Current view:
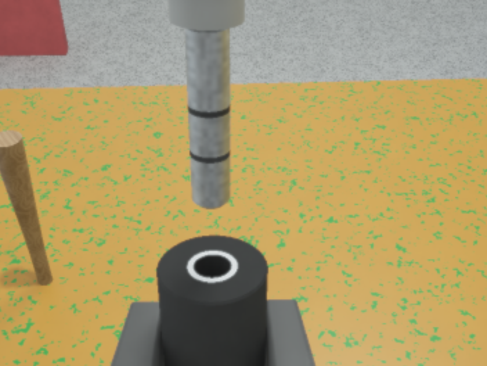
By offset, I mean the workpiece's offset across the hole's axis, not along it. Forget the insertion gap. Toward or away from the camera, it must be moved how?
Toward the camera
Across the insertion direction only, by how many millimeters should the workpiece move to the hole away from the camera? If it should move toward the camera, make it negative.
-2.8 mm
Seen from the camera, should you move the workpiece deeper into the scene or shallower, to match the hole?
Shallower
